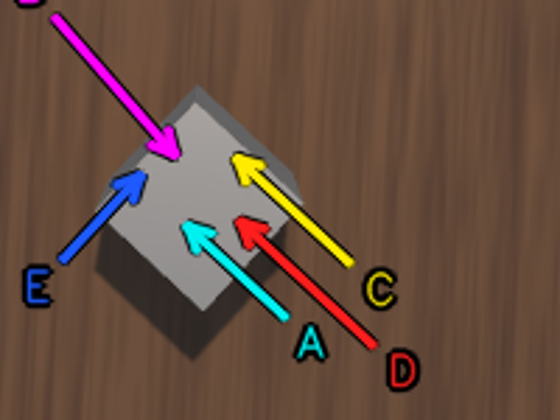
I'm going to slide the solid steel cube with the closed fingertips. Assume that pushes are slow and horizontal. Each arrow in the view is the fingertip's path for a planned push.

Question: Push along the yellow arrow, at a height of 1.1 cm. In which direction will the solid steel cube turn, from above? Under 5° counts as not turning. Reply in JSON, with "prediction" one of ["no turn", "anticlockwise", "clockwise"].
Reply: {"prediction": "anticlockwise"}
